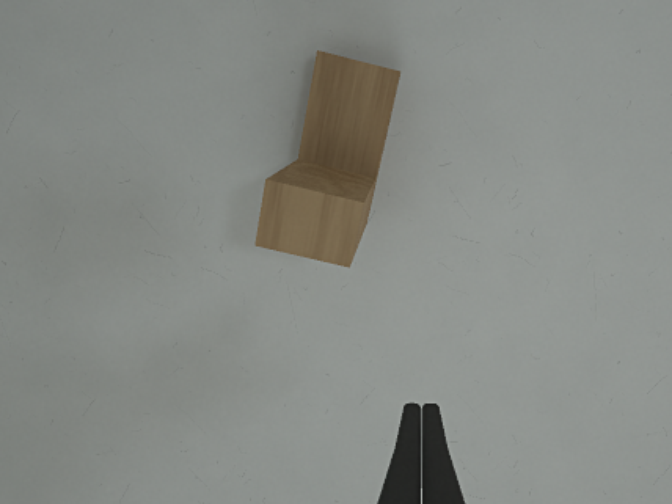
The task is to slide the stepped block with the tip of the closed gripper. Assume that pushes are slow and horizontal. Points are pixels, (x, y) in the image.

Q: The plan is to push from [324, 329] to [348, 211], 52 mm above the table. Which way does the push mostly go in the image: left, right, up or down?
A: up

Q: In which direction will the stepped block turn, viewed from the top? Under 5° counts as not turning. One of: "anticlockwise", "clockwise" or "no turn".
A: anticlockwise
